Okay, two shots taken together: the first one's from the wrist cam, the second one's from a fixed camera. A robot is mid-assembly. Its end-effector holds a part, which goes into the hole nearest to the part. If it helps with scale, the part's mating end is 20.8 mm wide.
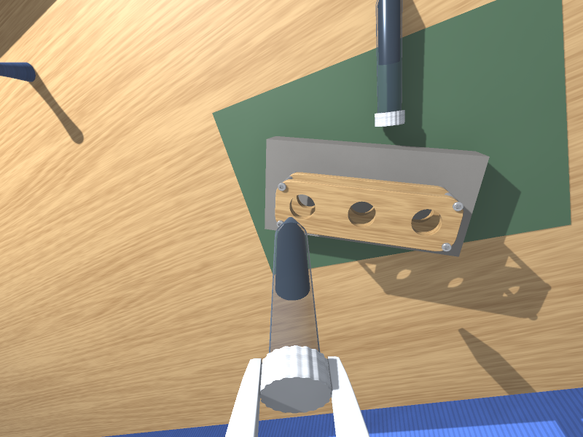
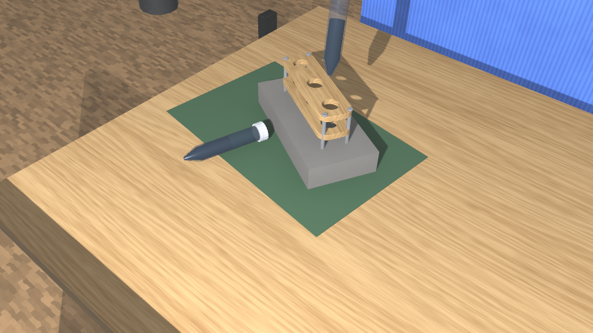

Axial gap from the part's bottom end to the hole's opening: 43 mm
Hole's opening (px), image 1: [302, 207]
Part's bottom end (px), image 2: [329, 75]
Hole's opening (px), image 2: [330, 104]
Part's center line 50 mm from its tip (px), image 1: [292, 270]
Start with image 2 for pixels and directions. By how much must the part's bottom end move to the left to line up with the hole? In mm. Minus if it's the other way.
-4
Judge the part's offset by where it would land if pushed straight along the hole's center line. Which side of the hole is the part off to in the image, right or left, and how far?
Left, 4 mm
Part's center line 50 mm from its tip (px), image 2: [335, 32]
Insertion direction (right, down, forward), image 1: [0.23, -0.35, 0.91]
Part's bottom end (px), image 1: [290, 220]
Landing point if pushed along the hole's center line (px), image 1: [302, 201]
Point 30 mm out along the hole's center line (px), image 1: [294, 219]
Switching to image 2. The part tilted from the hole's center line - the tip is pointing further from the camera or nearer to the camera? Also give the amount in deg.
Nearer, 18°
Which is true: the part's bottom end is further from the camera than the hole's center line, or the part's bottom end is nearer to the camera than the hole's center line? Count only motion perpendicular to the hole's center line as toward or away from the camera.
Nearer
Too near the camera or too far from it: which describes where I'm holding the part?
Too near the camera.
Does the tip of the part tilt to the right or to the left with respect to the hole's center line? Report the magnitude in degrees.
Left, 4°
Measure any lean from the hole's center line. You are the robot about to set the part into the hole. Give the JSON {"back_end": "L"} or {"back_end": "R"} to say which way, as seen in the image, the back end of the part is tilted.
{"back_end": "R"}
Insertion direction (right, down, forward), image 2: [-0.02, 0.73, 0.68]
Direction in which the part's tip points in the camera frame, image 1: [-0.01, -0.55, 0.84]
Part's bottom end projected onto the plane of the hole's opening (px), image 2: [327, 105]
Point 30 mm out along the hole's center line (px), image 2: [332, 83]
